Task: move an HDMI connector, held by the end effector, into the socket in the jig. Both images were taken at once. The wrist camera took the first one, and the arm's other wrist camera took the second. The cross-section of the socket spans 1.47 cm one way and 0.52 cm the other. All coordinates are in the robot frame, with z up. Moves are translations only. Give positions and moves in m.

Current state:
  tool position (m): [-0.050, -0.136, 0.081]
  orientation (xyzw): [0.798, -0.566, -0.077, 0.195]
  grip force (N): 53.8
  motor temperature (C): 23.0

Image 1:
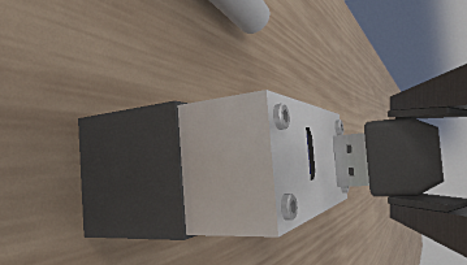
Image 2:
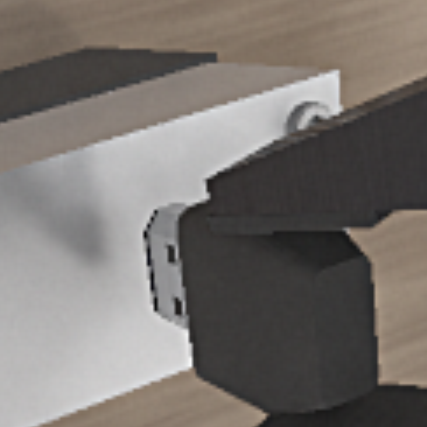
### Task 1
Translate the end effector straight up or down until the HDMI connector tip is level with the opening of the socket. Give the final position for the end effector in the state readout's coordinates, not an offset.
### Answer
[-0.050, -0.136, 0.075]

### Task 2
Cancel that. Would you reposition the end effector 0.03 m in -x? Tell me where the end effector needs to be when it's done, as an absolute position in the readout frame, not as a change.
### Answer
[-0.080, -0.136, 0.081]
